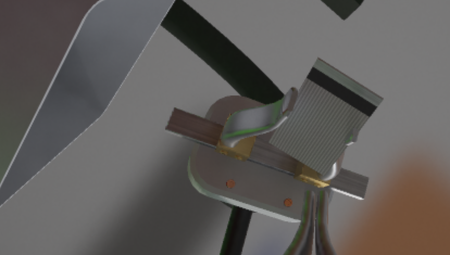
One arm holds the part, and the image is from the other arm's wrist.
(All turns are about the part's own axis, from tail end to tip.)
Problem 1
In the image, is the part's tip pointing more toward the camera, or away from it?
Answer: toward

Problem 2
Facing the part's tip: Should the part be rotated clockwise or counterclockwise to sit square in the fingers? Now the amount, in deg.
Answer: counterclockwise, 14.2 degrees

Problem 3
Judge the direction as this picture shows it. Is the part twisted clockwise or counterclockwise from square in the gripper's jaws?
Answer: clockwise
